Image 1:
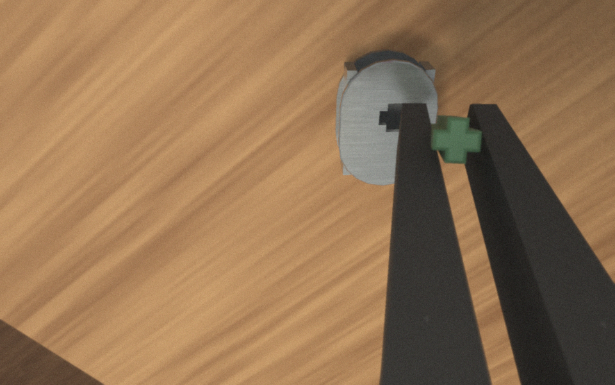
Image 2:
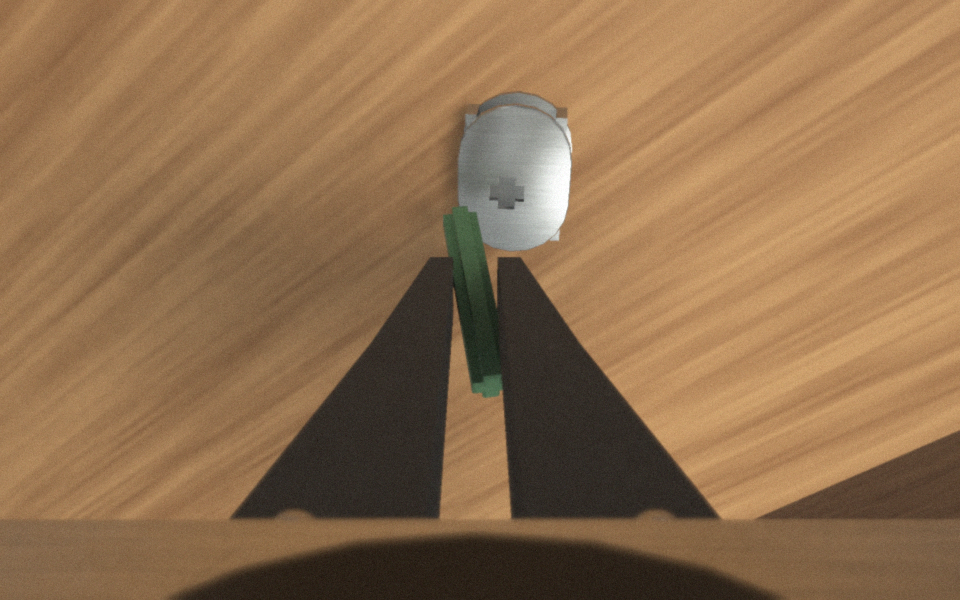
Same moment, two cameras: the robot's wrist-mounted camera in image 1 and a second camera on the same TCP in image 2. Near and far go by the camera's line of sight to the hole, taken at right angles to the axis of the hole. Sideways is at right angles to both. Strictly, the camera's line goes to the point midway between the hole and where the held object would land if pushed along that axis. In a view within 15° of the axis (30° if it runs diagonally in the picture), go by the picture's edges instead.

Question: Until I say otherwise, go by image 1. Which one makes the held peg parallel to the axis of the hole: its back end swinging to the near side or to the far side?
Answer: far side

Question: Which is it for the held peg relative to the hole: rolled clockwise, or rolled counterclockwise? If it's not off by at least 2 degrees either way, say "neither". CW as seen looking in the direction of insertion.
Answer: neither

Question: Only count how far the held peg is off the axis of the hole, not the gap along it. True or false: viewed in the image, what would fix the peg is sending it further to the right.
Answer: False

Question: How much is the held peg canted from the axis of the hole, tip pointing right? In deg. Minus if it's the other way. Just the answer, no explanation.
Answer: 1
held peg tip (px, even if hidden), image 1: (443, 130)
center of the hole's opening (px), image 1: (394, 117)
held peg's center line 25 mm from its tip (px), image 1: (448, 134)
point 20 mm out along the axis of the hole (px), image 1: (407, 144)
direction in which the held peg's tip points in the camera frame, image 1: [0.21, -0.15, 0.97]
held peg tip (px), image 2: (459, 216)
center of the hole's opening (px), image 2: (506, 193)
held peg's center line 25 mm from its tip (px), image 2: (473, 289)
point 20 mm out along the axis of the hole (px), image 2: (501, 224)
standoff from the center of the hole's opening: 0.0137 m
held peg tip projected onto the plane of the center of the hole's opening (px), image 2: (464, 195)
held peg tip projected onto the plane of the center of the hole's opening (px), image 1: (431, 113)
